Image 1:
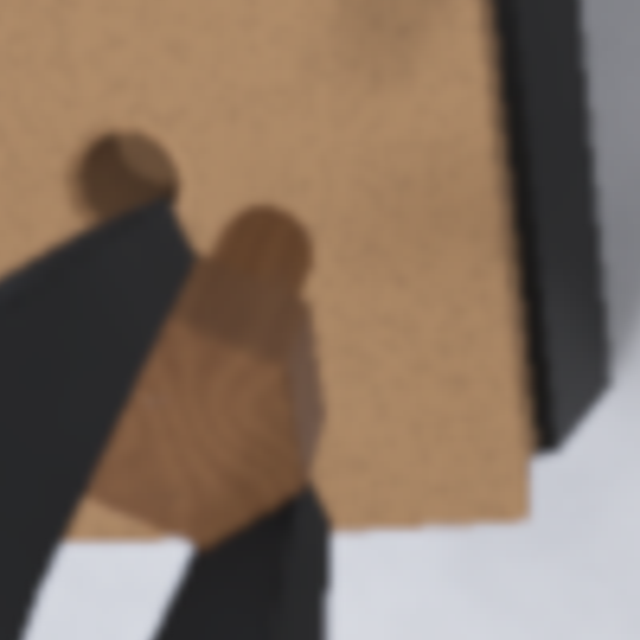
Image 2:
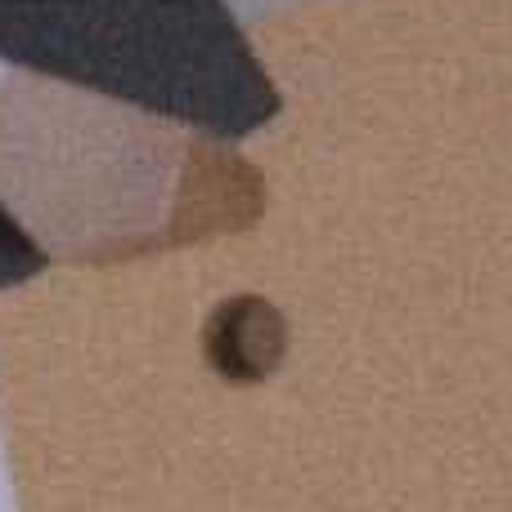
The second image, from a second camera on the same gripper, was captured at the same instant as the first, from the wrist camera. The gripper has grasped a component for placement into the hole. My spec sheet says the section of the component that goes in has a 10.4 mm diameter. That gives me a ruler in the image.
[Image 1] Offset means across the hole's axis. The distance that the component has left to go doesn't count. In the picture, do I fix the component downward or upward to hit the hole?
Fix it upward in the picture.

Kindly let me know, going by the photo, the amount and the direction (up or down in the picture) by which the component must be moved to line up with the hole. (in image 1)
Up, 4 mm

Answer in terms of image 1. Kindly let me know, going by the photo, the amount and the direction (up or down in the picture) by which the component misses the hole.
Down, 4 mm

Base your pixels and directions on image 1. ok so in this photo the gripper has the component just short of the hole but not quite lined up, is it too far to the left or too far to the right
too far to the right
